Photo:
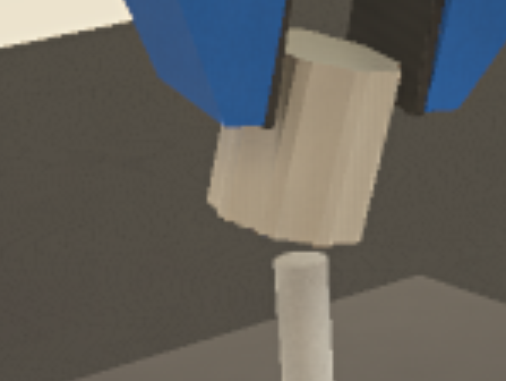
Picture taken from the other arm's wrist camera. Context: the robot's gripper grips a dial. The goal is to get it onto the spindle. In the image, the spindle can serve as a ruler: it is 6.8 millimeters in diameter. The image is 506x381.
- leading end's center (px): [284, 219]
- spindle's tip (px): [300, 259]
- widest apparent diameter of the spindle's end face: 53 px
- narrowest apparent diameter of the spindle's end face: 16 px
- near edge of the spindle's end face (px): [300, 267]
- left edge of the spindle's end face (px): [273, 261]
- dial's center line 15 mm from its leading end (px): [312, 92]
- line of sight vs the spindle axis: 73 deg
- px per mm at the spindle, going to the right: 7.8

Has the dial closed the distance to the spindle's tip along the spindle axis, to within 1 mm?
no
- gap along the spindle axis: 6.7 mm
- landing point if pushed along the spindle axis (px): [288, 274]

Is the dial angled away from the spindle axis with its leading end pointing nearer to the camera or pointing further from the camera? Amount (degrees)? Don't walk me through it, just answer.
0 deg

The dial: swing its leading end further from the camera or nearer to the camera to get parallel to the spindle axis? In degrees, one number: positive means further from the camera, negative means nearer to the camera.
0

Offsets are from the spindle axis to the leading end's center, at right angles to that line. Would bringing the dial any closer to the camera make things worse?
Yes

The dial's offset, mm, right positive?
-1.6 mm

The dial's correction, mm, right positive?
1.6 mm
